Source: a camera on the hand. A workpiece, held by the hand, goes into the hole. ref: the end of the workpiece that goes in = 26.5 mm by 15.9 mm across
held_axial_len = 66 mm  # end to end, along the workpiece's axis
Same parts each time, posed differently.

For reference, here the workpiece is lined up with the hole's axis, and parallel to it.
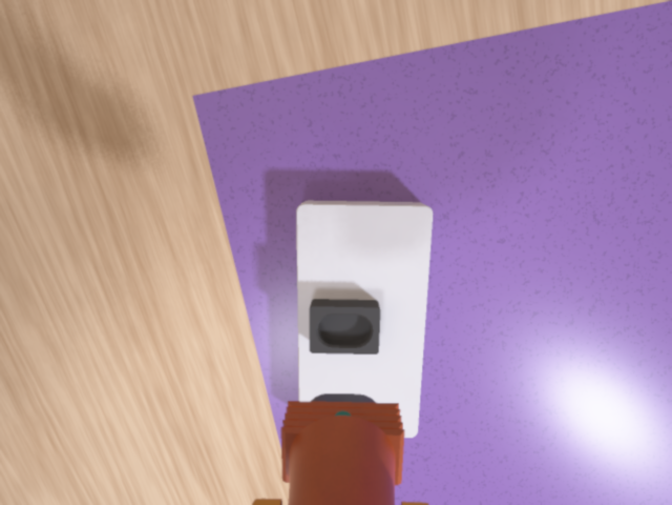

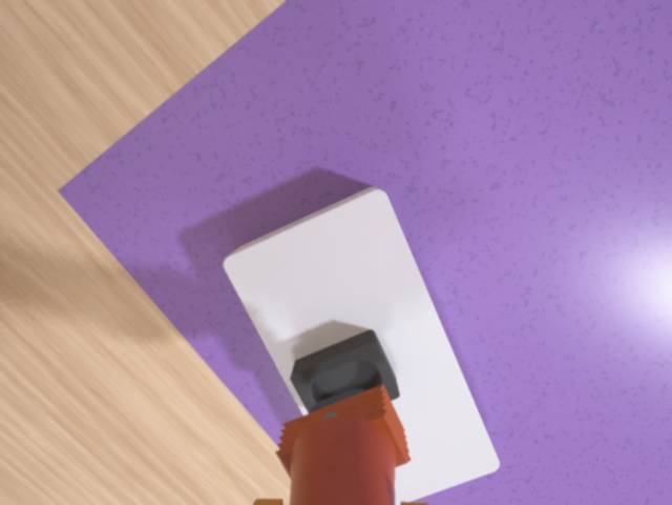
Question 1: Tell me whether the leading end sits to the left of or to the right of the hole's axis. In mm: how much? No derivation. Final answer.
left, 0.3 mm
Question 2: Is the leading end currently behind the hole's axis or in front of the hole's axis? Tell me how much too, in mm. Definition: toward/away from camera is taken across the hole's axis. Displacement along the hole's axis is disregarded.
in front, 0.4 mm
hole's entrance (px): x=345, y=386

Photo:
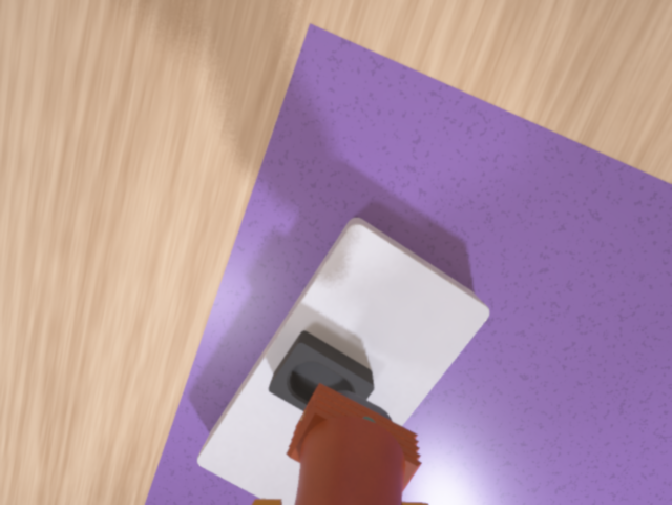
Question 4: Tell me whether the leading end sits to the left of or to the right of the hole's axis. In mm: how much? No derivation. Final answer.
right, 13.8 mm
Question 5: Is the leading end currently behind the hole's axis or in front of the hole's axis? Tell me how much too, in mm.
in front, 4.2 mm
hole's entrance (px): x=321, y=388

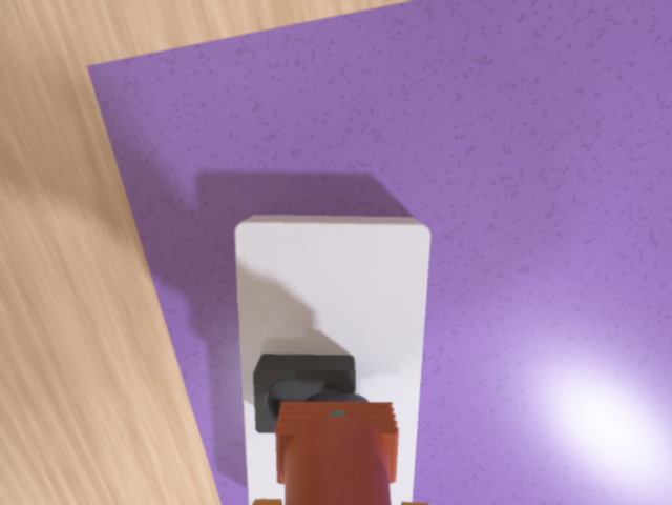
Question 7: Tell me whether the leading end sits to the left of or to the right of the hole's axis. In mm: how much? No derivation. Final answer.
right, 11.5 mm
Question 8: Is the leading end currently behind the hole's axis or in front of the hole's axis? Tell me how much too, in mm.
in front, 1.5 mm
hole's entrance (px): x=304, y=402
